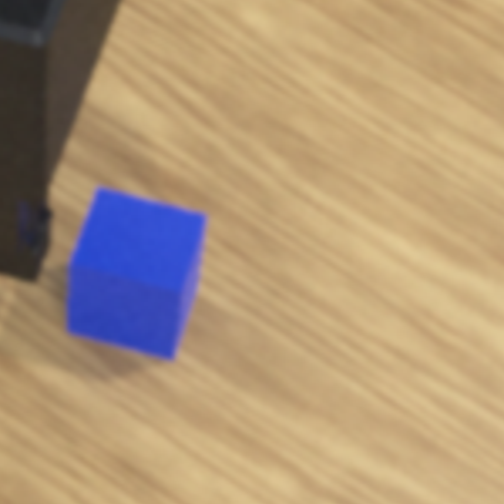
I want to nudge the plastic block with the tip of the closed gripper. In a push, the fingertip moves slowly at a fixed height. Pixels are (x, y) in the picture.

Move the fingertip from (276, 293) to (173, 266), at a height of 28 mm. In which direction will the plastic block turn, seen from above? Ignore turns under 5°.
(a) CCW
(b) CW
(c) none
c
